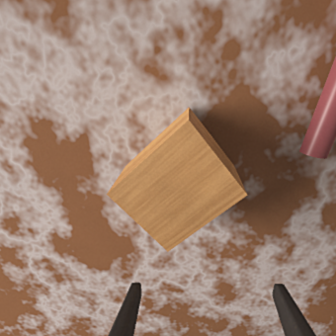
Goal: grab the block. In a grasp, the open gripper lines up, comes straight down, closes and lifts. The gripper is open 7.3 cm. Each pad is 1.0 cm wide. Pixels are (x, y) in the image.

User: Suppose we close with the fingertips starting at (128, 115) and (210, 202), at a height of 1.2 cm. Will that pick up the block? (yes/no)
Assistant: yes
